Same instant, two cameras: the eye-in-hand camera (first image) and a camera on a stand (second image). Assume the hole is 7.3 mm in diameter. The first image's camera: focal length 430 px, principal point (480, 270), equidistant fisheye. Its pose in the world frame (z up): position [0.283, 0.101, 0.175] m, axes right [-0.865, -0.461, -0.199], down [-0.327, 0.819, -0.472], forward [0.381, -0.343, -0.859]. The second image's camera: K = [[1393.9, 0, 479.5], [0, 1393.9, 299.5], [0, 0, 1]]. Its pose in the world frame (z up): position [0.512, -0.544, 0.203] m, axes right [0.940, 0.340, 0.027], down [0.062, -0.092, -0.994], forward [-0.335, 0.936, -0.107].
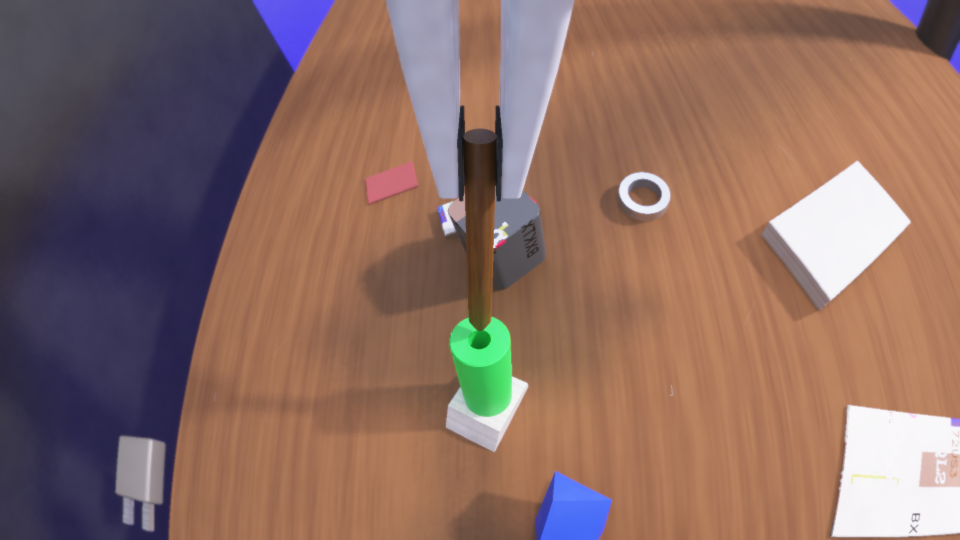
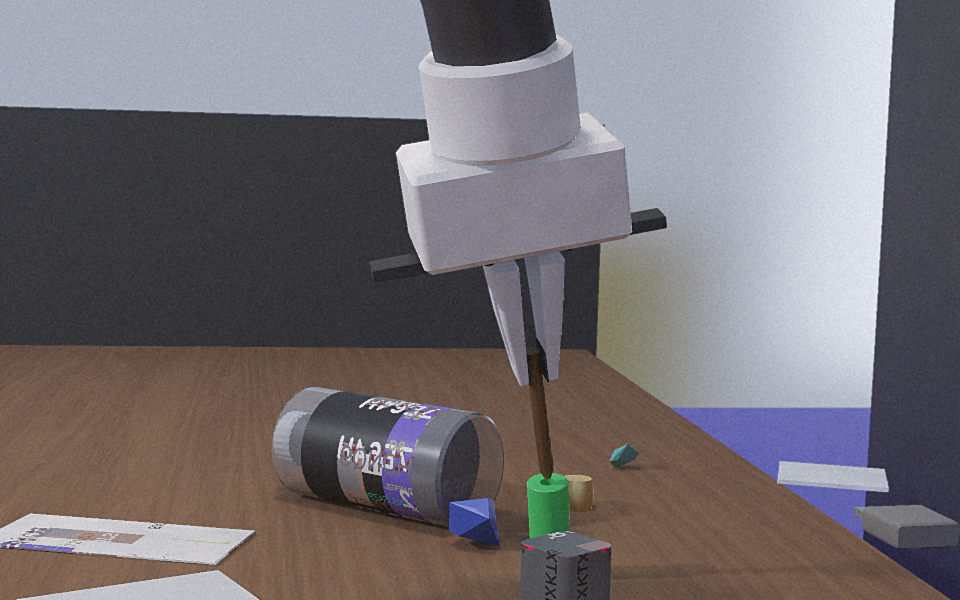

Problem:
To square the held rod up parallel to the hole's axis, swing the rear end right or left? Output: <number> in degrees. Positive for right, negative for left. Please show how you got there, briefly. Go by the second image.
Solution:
Tip at (547, 477)
50 mm back along its center line: (535, 382)
If it were straight, that would be at (543, 379)
The difference has a component of 7.5 px left
At about 2.2 px/mm, that's 7.5 / 2.2 = 3.4 mm
Its rear end leans asin(3.4 / 50) = 4° that way, so its tip points right
Answer: +4

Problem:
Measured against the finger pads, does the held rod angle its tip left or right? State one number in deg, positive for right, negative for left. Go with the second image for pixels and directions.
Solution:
0

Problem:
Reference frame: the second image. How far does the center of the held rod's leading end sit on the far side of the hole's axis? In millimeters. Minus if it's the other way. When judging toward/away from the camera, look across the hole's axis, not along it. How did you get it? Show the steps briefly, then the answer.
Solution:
The second image: tip at (547, 477), hole at (547, 481)
The first image: tip at (479, 326), hole at (479, 339)
Let g be the gap along the axis, d the offset away from the second image's camera, and s the offset to the right in the second image
s ≈ 0.1 mm
In the second image it looks 2.0 mm out along the axis: 0.89 g + 0.46 d = 2.0
In the first image it looks 3.9 mm out along the axis: 0.54 g - 0.8 d + 0.27 s = 3.9
Solving: g = 3.5 mm, d = -2.5 mm
Answer: -2.5

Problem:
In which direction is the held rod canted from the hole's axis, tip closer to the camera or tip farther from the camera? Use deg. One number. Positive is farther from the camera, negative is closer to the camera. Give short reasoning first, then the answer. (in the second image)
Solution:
Tip at (547, 477)
50 mm back along its center line: (535, 382)
If it were straight, that would be at (543, 379)
The difference has a component of 2.8 px closer to the camera
At about 0.86 px/mm, that's 2.8 / 0.86 = 3.3 mm
Its rear end leans asin(3.3 / 50) = 4° that way, so its tip points farther from the camera
Answer: +4
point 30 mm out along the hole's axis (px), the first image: (470, 278)
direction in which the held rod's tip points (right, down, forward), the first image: [0.00, 0.70, 0.72]
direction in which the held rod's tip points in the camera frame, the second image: [0.13, 0.91, 0.39]
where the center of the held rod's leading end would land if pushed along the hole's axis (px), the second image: (547, 484)
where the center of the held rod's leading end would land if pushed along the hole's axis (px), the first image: (480, 333)

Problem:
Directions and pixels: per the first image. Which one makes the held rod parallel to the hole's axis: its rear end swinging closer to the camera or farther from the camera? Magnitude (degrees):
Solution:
2° closer

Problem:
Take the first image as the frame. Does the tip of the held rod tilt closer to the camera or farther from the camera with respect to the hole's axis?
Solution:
closer
